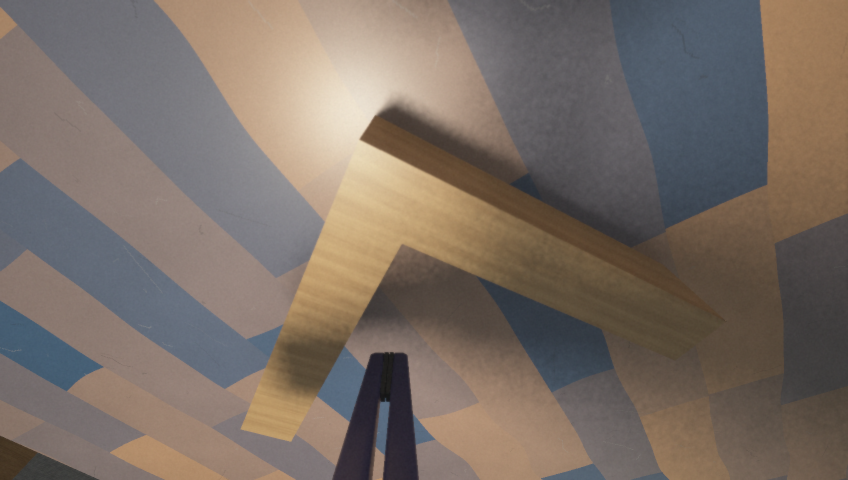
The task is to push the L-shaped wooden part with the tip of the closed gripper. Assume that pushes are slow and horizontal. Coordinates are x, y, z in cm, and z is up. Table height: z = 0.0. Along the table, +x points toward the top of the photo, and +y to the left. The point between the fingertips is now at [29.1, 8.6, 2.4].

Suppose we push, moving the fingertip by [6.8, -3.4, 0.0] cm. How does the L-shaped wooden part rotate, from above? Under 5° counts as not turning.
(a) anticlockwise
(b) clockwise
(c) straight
c

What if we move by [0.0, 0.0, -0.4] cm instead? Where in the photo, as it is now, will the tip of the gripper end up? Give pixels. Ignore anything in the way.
[390, 347]

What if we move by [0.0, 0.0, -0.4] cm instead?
[390, 347]
